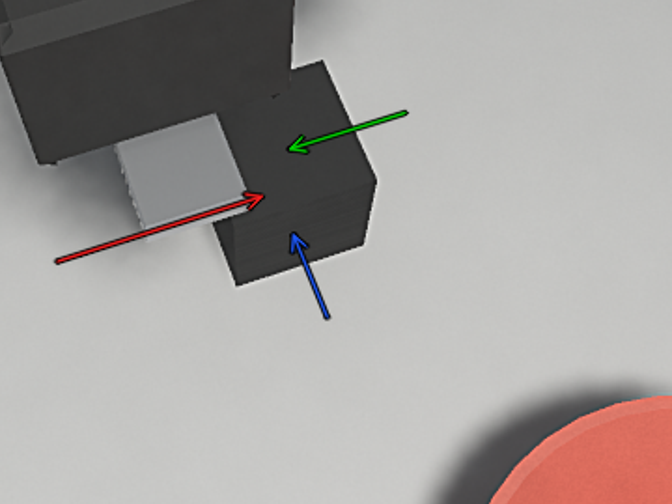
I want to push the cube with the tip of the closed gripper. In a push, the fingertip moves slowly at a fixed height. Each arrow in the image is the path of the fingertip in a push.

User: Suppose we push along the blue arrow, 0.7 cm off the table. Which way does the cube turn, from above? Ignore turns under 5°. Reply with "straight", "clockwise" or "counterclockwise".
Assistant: straight

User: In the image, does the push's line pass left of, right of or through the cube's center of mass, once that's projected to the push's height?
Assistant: Through it

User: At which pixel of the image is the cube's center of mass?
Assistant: (278, 176)

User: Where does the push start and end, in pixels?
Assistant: From (327, 317) to (293, 235)
